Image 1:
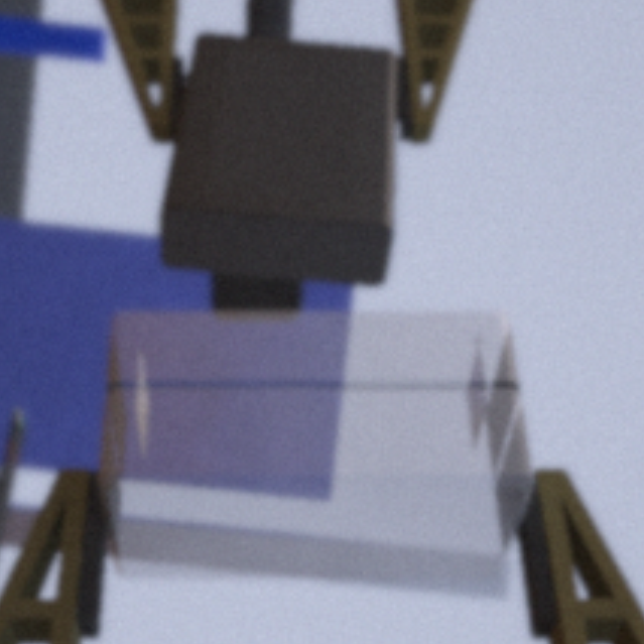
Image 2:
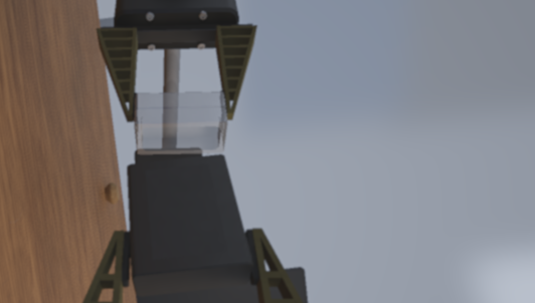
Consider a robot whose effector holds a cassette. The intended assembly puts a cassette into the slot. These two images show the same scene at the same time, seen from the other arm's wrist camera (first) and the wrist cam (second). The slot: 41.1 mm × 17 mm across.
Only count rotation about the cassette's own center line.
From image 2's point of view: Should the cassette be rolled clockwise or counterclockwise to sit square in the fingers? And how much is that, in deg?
3° clockwise
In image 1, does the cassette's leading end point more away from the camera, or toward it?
toward
